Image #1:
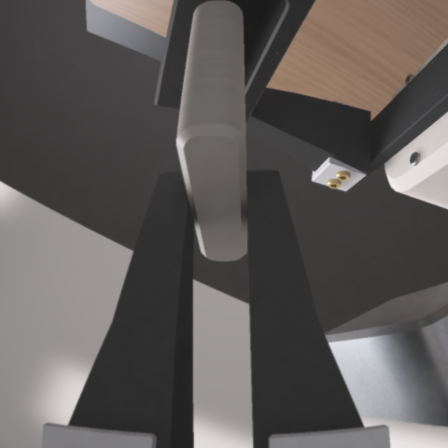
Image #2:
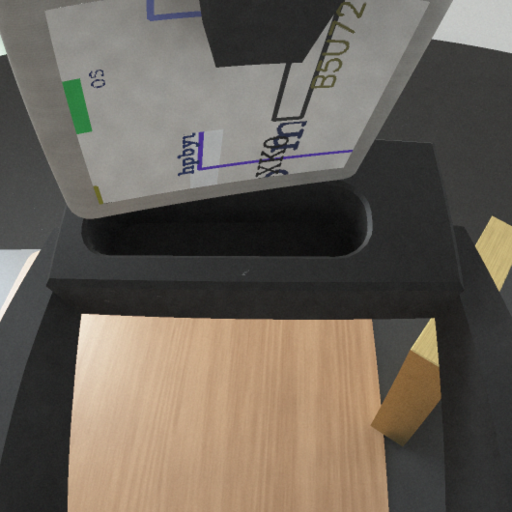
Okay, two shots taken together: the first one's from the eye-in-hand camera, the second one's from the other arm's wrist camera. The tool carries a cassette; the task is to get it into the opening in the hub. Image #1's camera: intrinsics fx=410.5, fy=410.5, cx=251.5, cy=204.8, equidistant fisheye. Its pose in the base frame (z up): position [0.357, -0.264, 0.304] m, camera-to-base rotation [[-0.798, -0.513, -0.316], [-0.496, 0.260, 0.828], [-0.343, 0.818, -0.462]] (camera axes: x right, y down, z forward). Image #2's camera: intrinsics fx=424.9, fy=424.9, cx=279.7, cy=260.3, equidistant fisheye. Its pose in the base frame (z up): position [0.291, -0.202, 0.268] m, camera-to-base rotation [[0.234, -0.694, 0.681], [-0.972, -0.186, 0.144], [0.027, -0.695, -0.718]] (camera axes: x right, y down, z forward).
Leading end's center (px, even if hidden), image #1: (222, 78)
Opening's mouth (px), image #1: (234, 55)
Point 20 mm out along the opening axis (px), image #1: (230, 110)
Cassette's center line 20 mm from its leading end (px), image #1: (220, 131)
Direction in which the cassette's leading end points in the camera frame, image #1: [-0.03, -0.85, 0.53]
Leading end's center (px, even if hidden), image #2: (217, 170)
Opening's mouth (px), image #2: (220, 216)
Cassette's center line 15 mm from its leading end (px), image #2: (224, 108)
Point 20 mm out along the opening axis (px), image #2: (204, 147)
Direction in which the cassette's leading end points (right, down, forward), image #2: [-0.19, 0.40, 0.90]
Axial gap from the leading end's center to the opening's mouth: 10.2 mm
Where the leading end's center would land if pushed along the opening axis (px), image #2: (224, 202)
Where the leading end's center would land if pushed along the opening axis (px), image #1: (224, 51)
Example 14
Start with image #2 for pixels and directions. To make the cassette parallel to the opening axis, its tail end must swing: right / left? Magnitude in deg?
10° left
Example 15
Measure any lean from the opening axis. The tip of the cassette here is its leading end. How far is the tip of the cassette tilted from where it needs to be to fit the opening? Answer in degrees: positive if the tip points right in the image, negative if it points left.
-10°
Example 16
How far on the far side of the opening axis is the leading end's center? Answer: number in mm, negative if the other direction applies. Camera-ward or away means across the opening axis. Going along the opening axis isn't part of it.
2.7
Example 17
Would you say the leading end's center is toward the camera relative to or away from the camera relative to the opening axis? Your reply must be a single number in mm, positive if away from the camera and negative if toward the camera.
2.7
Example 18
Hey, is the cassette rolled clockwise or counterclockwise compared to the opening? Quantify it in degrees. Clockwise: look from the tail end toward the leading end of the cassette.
17° counterclockwise
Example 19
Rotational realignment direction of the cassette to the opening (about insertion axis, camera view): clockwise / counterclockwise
clockwise
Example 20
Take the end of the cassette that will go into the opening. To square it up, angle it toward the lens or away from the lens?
Toward the lens
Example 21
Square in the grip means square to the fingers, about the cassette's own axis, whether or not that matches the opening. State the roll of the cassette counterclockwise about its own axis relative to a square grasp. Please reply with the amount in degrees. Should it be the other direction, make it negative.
0
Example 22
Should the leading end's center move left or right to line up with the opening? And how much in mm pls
1.2 mm left
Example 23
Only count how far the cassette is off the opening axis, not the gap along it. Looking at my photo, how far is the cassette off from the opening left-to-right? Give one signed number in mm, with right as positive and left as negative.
+1.2 mm
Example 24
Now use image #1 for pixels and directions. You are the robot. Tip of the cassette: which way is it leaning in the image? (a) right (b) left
b
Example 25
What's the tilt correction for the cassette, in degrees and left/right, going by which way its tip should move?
2° right
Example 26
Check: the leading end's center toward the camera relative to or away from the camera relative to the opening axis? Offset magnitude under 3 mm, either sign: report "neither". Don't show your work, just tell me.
neither
